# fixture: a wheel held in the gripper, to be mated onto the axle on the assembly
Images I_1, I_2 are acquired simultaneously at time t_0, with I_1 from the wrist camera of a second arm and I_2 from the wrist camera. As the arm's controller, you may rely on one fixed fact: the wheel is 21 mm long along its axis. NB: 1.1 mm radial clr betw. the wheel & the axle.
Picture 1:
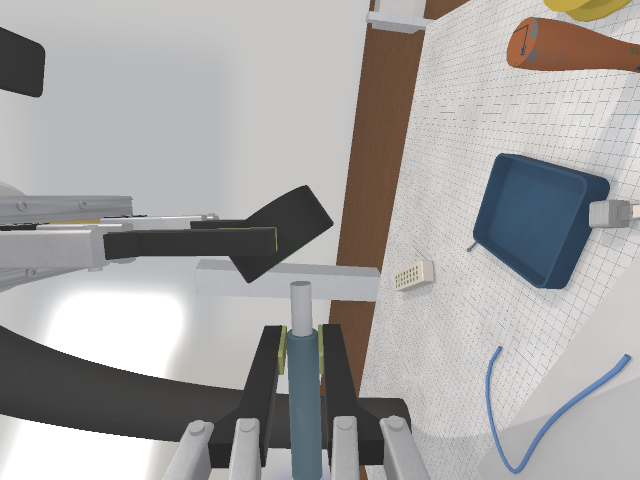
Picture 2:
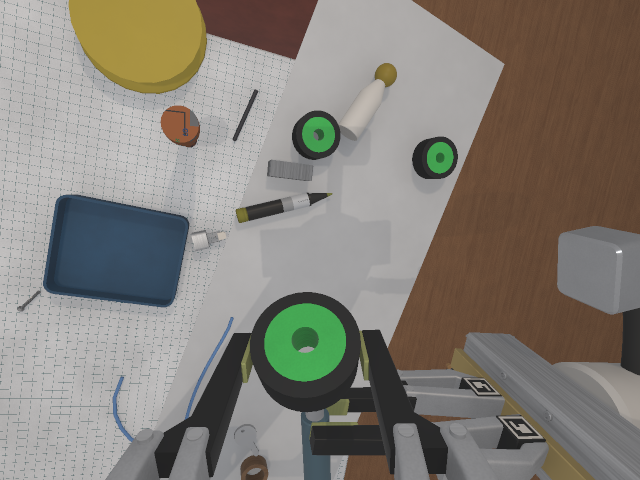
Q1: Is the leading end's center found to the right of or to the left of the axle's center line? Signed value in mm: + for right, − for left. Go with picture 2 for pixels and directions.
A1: -2.4

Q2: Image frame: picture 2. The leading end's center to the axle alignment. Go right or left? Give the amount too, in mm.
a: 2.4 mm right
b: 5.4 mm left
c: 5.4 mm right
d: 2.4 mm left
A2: a

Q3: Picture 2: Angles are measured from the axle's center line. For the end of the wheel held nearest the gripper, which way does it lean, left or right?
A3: left

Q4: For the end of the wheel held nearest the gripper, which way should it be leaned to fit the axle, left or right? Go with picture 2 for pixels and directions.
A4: right

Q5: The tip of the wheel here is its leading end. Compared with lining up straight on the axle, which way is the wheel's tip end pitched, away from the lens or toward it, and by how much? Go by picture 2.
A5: Away from the lens, 33.8°

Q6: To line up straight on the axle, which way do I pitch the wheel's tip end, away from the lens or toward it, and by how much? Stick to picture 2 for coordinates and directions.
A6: Toward the lens, 33.8°

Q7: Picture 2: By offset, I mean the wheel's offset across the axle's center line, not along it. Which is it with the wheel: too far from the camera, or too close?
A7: Too close to the camera, 4.0 mm.
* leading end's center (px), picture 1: (291, 254)
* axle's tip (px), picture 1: (300, 283)
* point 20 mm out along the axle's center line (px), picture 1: (299, 239)
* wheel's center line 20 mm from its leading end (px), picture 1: (267, 218)
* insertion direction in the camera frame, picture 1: [0.03, 0.99, 0.12]
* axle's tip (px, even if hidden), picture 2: (313, 376)
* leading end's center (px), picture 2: (307, 358)
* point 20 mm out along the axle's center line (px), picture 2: (312, 340)
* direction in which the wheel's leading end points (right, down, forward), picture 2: [0.04, 0.65, 0.76]
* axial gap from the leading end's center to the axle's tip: 13.1 mm
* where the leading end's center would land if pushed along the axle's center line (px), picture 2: (308, 381)
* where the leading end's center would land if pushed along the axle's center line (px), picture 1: (292, 281)

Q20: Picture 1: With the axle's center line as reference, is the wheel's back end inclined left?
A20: yes

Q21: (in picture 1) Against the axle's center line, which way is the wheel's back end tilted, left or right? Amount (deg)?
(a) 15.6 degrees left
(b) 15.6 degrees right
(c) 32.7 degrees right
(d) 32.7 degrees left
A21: d

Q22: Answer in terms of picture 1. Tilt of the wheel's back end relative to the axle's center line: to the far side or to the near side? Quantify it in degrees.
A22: far side, 9.3 degrees

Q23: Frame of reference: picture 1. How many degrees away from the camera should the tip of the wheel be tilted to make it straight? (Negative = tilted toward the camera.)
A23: 9.3°
